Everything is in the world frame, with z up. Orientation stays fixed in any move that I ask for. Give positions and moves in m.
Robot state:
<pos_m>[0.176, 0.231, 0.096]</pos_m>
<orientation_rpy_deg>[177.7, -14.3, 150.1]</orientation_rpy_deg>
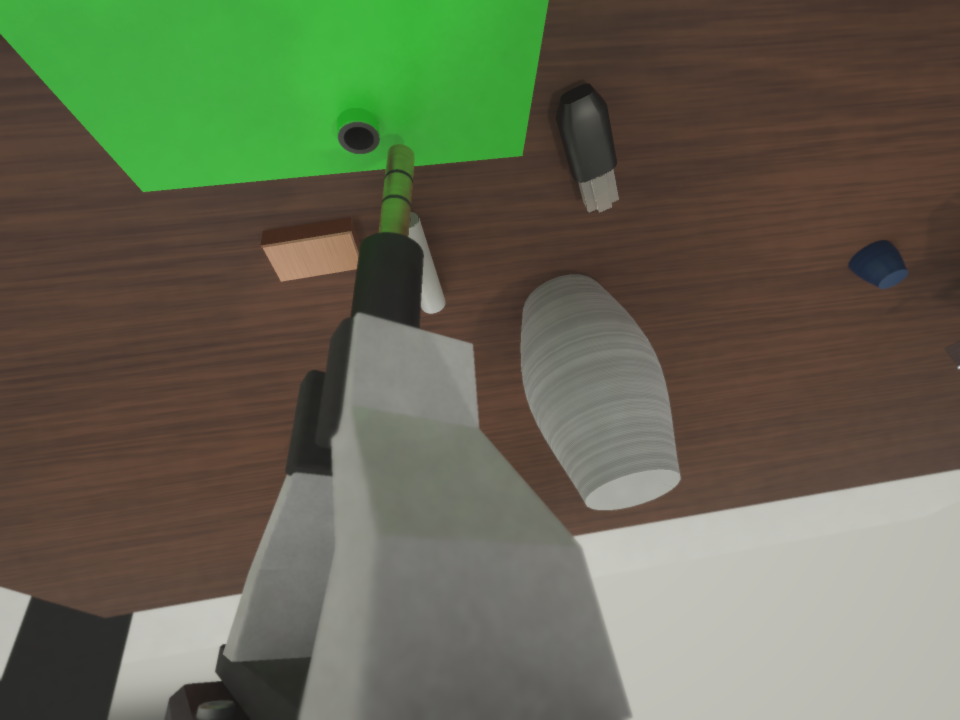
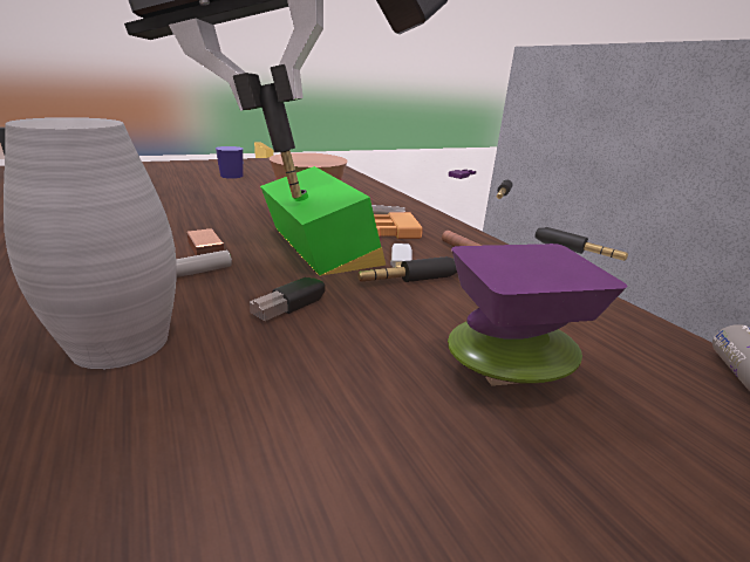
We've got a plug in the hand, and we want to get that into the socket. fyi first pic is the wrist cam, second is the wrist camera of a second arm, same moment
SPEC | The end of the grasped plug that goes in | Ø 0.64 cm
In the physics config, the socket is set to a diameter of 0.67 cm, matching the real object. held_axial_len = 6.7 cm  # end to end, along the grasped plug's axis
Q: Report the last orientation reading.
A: [177.7, -14.3, 150.1]
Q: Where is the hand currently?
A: [0.176, 0.231, 0.096]
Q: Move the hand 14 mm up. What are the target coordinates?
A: [0.176, 0.231, 0.110]
